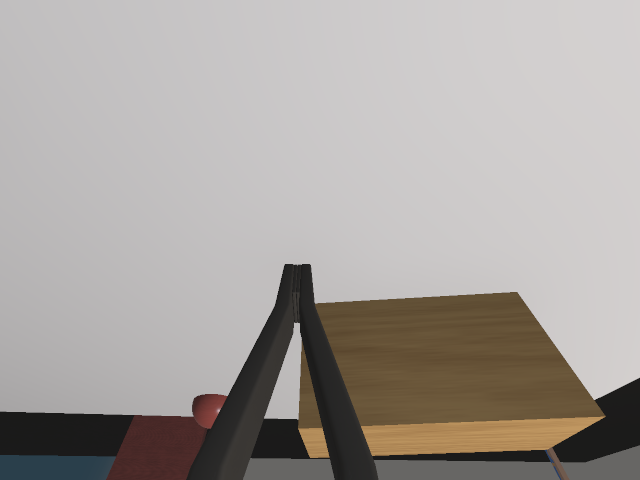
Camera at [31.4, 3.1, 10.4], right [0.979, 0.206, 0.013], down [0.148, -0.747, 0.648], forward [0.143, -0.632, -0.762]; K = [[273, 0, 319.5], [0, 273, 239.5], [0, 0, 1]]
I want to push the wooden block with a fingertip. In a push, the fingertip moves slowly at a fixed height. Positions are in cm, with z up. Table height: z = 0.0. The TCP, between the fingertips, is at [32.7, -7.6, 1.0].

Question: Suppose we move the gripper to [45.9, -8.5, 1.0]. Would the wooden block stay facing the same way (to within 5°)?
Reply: No

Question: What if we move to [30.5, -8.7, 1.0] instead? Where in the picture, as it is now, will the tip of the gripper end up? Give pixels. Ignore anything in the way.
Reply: [253, 288]

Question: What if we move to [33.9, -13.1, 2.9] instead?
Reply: [302, 368]

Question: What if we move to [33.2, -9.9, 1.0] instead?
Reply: [301, 308]

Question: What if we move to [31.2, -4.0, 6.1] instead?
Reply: [258, 327]
